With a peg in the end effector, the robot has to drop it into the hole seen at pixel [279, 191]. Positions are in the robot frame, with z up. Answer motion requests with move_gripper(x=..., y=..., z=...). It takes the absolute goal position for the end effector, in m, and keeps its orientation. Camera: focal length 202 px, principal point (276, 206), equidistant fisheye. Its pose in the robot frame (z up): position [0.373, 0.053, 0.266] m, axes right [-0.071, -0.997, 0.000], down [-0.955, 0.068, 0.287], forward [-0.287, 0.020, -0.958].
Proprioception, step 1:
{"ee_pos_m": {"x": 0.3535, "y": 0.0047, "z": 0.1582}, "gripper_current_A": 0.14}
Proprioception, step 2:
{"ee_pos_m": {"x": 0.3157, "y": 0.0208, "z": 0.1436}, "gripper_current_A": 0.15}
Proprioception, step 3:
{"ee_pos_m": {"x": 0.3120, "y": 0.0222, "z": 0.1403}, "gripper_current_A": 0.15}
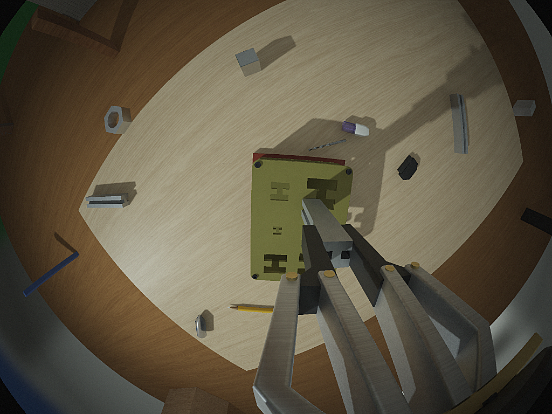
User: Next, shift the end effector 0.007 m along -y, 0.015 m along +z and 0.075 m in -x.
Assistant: move_gripper(x=0.2370, y=0.0152, z=0.1553)
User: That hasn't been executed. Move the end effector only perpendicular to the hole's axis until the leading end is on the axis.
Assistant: move_gripper(x=0.3302, y=0.0523, z=0.1403)
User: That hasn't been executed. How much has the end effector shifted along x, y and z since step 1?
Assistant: {"x": -0.0415, "y": 0.0175, "z": -0.0179}
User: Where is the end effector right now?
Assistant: {"x": 0.3120, "y": 0.0222, "z": 0.1403}
